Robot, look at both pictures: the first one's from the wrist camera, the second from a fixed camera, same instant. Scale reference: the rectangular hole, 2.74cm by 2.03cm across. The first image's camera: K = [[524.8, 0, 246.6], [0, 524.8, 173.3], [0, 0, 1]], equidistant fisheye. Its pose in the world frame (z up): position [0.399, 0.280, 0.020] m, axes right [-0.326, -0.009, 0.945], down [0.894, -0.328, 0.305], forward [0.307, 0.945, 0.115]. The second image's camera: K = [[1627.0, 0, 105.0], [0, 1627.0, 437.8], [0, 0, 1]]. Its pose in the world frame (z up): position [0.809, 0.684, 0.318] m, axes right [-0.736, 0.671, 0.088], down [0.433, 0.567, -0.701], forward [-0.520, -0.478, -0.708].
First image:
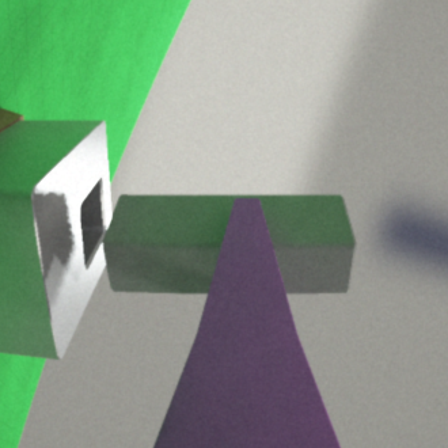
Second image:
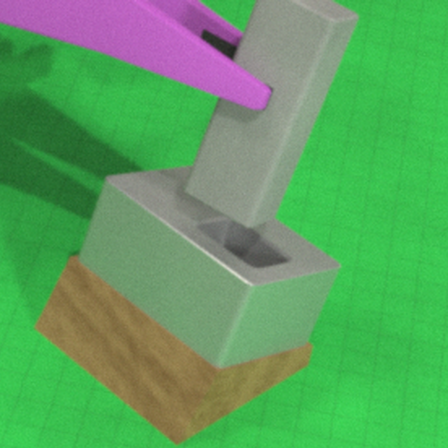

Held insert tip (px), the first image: (115, 241)
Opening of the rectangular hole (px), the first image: (94, 221)
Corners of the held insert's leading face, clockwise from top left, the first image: (119, 195), (126, 240), (111, 290), (101, 243)
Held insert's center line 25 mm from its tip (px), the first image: (196, 243)
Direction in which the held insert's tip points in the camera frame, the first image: [-1.00, 0.00, 0.00]
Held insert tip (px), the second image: (228, 205)
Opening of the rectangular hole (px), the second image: (242, 241)
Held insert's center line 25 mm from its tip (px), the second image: (256, 135)
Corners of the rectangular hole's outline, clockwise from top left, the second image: (192, 223), (232, 216), (292, 259), (254, 267)
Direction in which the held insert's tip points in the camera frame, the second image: [-0.32, 0.81, 0.50]
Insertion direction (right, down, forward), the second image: [-0.31, 0.80, 0.52]
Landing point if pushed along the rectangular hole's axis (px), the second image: (219, 229)
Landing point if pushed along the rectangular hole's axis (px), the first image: (88, 240)
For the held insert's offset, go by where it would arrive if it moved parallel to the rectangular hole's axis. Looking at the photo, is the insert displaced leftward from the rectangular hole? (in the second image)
Yes
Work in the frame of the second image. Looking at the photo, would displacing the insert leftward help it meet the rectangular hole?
No
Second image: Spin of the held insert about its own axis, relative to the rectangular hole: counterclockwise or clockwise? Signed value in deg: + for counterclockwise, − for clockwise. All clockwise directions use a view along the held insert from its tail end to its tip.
11
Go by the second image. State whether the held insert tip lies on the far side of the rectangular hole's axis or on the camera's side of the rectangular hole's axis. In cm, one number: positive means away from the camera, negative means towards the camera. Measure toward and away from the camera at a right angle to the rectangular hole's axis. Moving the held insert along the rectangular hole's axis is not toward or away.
0.21
